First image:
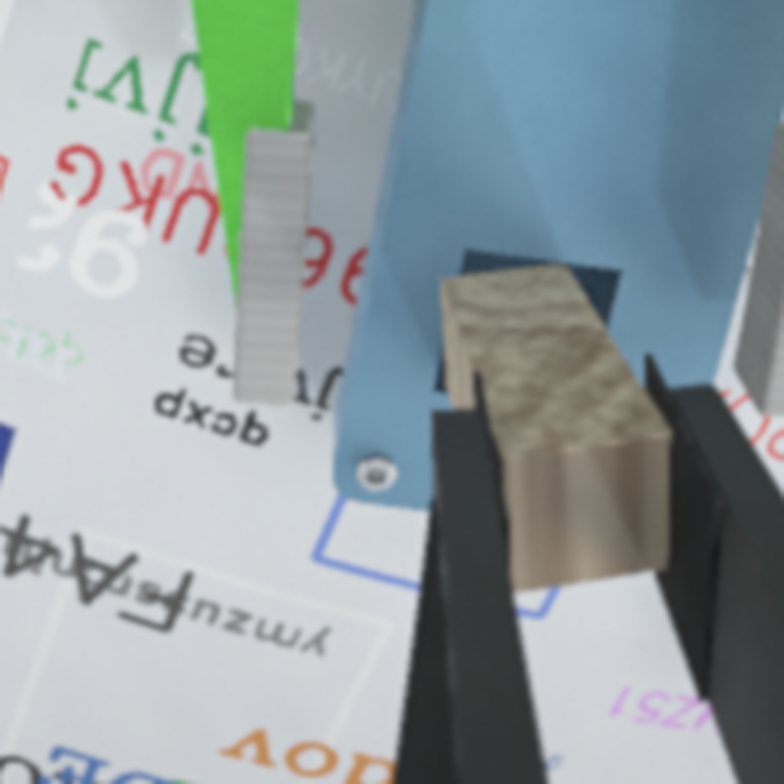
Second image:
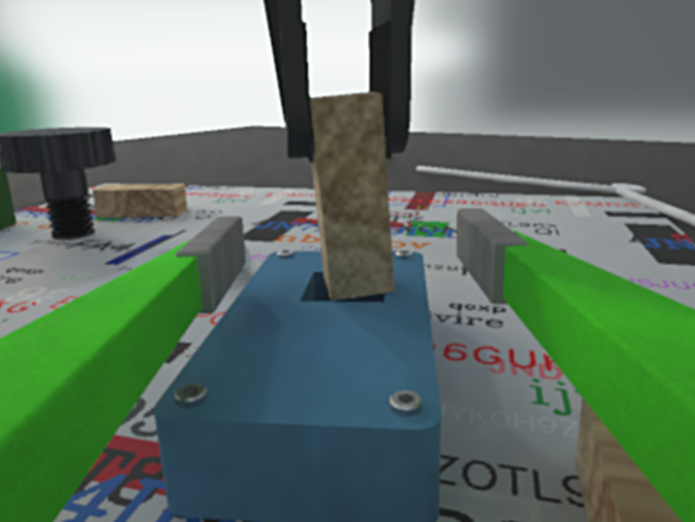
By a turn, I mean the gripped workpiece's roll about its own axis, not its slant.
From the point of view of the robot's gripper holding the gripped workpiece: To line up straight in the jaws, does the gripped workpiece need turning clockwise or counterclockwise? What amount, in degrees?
1 deg clockwise
